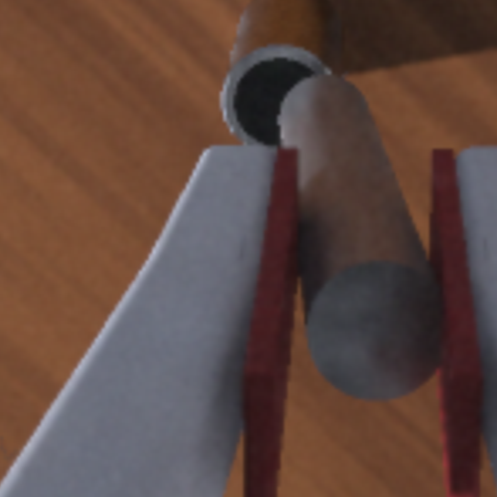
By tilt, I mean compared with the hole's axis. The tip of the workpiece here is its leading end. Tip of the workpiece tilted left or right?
Left
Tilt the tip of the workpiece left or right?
Right
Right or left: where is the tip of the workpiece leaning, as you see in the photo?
left
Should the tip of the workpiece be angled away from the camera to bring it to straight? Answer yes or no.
no
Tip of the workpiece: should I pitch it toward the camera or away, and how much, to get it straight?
Toward, 8°
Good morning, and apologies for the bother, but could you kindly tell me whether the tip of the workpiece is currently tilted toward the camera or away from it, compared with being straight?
Away
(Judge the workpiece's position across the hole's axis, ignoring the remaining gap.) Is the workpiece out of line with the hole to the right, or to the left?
right
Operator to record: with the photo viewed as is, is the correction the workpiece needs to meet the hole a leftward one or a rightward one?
Leftward
